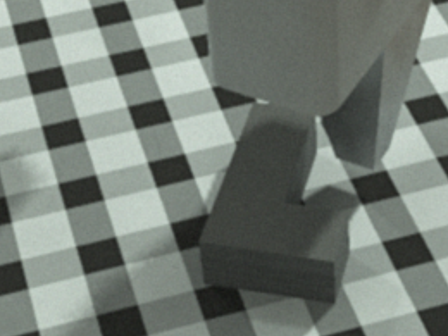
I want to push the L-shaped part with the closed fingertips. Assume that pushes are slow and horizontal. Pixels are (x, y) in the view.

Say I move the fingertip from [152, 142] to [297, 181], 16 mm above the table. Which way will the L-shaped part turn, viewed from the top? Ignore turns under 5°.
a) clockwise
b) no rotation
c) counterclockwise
a
